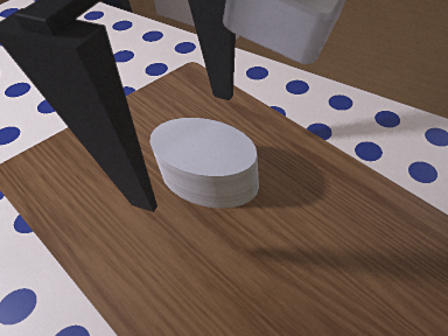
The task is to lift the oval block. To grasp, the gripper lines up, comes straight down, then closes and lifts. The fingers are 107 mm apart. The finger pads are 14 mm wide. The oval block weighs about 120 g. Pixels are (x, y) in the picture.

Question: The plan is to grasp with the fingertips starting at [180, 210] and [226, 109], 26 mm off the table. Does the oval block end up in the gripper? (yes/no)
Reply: yes
